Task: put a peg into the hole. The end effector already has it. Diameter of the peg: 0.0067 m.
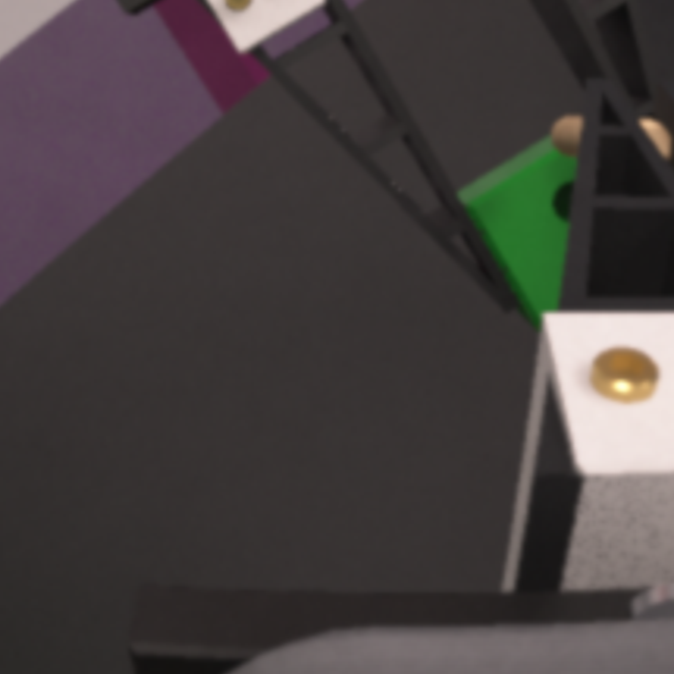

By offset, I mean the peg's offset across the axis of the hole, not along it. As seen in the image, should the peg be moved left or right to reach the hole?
Right

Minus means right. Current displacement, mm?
3.4 mm

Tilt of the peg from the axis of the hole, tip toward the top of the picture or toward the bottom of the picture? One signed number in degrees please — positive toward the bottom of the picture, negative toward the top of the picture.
0

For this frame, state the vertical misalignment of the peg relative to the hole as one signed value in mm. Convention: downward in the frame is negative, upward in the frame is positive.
+12.2 mm

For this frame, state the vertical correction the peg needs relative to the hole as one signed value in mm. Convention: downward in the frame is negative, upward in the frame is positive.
-12.2 mm

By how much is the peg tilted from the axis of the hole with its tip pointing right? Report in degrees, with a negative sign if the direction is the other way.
2

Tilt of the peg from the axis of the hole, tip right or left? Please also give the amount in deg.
2° right
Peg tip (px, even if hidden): (569, 136)
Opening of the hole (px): (572, 202)
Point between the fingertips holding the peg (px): (627, 130)
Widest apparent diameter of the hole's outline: 43 px
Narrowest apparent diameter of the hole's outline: 41 px
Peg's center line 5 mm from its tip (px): (575, 137)
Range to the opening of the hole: 20.5 cm
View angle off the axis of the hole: 14°
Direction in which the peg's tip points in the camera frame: [-0.01, -0.07, 1.00]

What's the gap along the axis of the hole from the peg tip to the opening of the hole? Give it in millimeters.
Can't tell exactly from nearly end-on: probably 0 to 17 mm. A look from the side would settle it.
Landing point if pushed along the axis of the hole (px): (555, 135)
